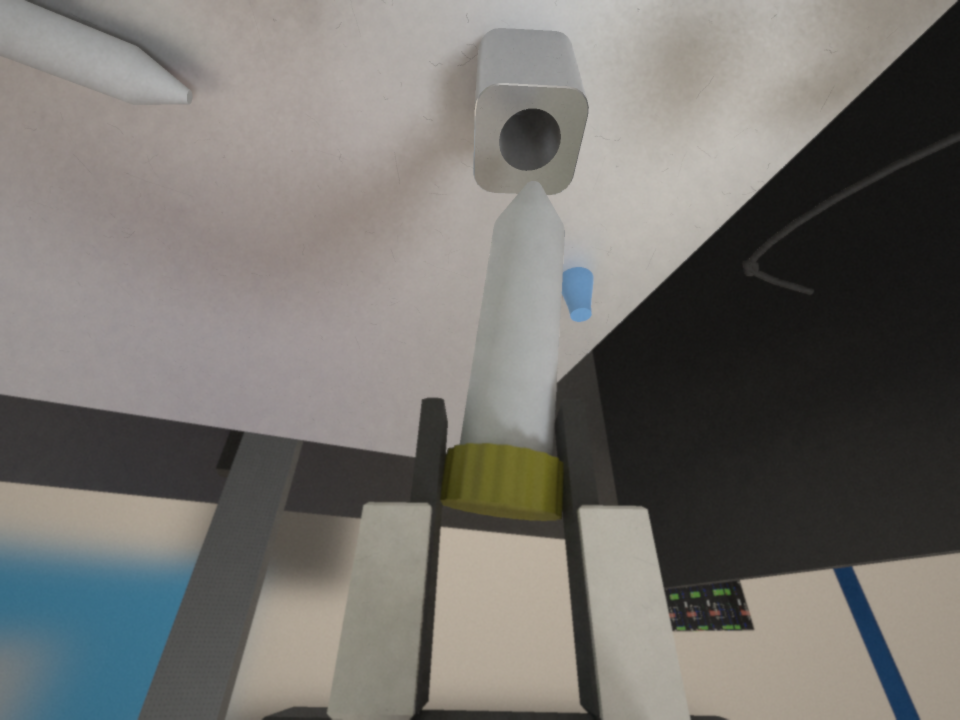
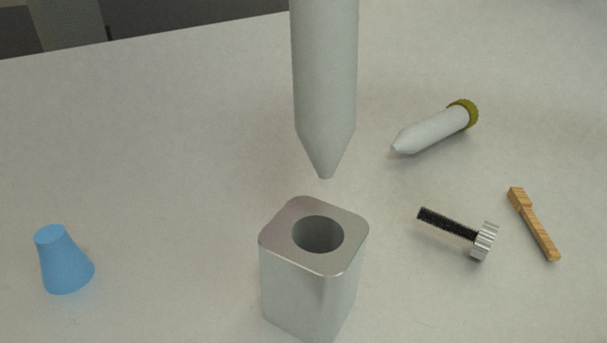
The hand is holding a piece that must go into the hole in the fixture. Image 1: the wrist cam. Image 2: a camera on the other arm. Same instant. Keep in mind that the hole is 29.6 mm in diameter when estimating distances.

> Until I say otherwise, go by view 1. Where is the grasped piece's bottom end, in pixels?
(533, 187)
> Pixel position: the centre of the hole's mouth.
(529, 141)
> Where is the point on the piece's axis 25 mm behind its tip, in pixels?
(528, 232)
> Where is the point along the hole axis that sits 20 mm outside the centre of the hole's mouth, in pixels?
(531, 164)
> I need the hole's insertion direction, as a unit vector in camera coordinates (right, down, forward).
[0.02, -0.83, 0.56]
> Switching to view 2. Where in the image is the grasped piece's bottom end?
(325, 176)
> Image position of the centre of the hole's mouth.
(317, 233)
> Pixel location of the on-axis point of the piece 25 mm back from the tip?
(325, 128)
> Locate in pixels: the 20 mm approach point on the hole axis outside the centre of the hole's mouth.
(320, 206)
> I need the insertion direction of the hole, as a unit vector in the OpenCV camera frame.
[-0.05, 0.81, 0.58]
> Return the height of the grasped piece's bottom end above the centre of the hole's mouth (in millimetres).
40
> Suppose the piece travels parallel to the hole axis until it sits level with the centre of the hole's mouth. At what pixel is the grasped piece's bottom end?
(320, 233)
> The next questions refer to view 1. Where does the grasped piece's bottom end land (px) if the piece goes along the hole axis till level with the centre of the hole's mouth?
(528, 139)
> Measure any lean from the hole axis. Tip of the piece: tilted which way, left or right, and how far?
8° to the right
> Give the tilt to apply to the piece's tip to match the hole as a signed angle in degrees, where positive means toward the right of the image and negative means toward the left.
-8°
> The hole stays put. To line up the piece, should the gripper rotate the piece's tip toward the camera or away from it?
Rotate the tip 7° away from the camera.
